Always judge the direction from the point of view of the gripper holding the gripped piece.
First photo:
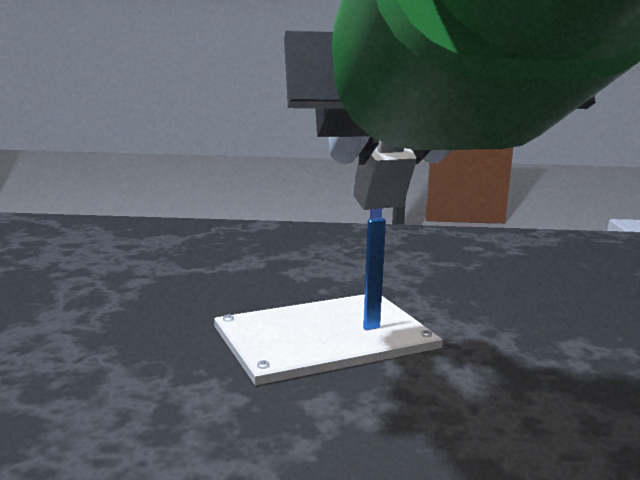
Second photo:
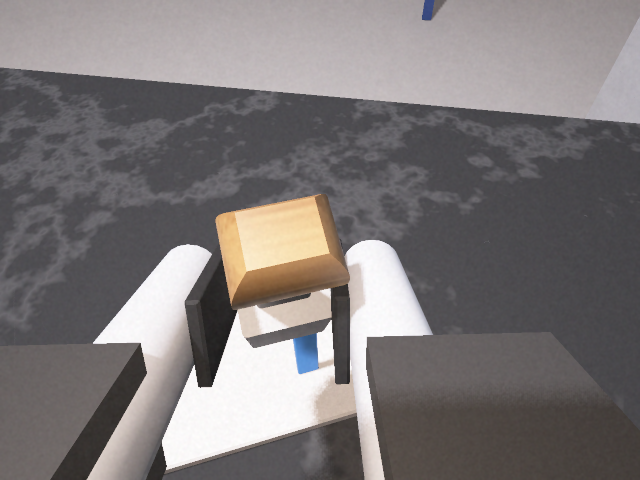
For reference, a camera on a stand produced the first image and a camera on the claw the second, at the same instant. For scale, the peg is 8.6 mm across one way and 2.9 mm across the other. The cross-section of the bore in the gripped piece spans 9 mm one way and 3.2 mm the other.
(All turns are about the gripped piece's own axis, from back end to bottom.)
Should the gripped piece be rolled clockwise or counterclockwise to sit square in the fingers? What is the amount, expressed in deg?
13° clockwise
